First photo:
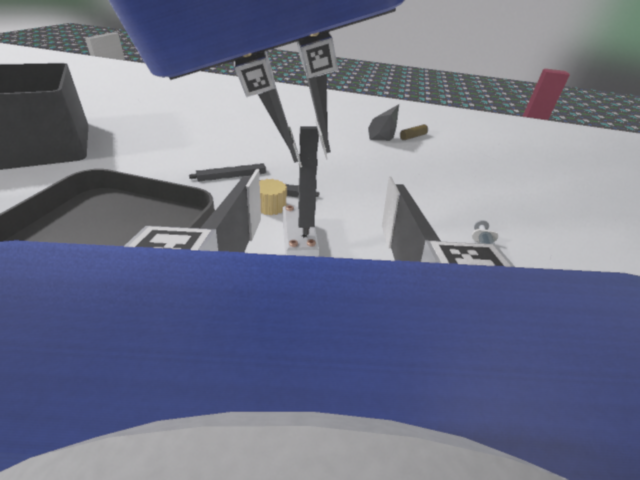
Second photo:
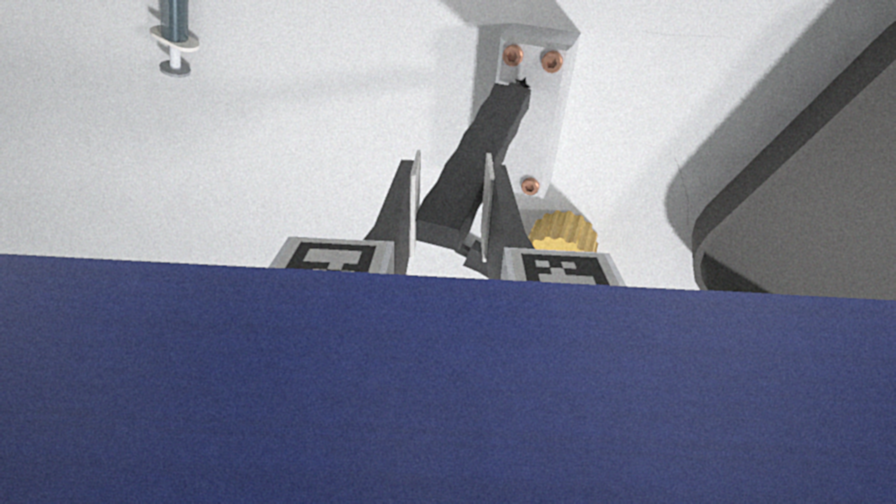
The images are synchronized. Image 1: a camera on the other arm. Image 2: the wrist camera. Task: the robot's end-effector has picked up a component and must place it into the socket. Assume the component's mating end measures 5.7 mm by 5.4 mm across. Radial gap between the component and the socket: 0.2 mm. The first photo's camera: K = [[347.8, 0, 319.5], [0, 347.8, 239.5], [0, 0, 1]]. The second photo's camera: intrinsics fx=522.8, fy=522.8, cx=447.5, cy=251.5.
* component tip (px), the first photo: x=306, y=234
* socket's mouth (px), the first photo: x=304, y=235
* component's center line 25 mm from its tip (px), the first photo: x=307, y=204
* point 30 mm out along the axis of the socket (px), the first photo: x=306, y=202
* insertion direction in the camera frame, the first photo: [-0.07, 0.78, 0.62]
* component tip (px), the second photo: x=517, y=86
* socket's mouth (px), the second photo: x=521, y=85
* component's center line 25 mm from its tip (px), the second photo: x=497, y=122
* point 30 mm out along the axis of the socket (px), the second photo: x=499, y=116
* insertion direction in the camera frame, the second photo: [0.34, -0.55, 0.76]
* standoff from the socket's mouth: 1.7 mm
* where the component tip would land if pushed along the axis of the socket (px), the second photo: x=518, y=84
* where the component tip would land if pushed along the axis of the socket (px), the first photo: x=306, y=235
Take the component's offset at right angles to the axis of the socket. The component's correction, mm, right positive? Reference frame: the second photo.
1.3 mm
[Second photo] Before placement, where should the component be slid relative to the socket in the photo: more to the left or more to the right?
It should be slid more to the right.
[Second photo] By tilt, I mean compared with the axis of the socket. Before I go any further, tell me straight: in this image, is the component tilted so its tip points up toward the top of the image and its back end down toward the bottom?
Yes
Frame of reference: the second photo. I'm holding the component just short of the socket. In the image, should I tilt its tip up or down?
Down
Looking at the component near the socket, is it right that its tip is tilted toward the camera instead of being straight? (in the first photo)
Yes
